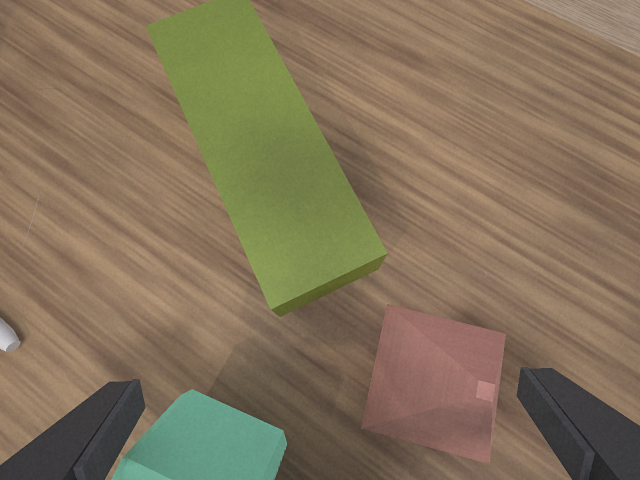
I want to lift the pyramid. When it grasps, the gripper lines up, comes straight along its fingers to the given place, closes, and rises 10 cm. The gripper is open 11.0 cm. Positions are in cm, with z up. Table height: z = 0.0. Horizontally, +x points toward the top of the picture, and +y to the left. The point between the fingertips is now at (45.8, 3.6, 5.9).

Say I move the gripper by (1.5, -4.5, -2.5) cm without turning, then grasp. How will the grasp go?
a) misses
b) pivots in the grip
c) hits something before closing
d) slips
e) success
d

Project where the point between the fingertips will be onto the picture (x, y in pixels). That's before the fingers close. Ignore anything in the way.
(453, 338)
